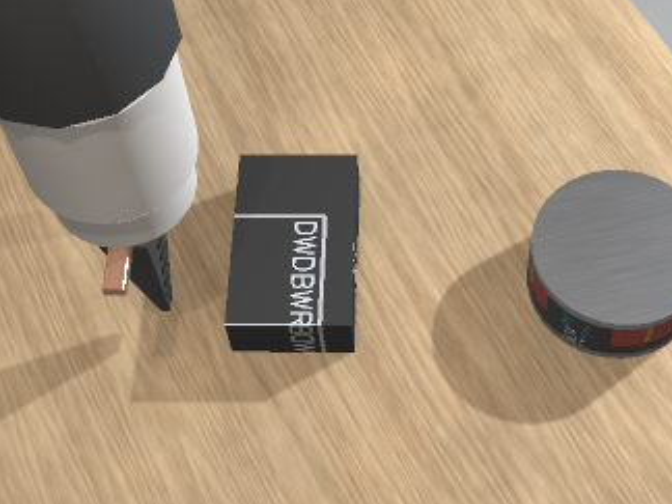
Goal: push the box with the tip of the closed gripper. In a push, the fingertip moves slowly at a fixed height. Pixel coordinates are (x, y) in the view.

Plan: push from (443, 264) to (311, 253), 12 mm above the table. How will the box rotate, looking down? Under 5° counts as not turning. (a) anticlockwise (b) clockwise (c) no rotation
c
